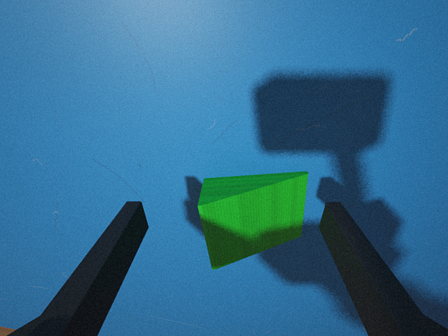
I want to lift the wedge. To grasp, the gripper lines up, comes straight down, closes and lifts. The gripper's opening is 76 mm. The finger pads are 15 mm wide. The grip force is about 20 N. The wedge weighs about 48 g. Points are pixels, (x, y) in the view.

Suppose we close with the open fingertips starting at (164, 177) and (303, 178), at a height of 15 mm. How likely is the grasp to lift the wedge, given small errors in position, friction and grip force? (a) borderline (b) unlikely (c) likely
b
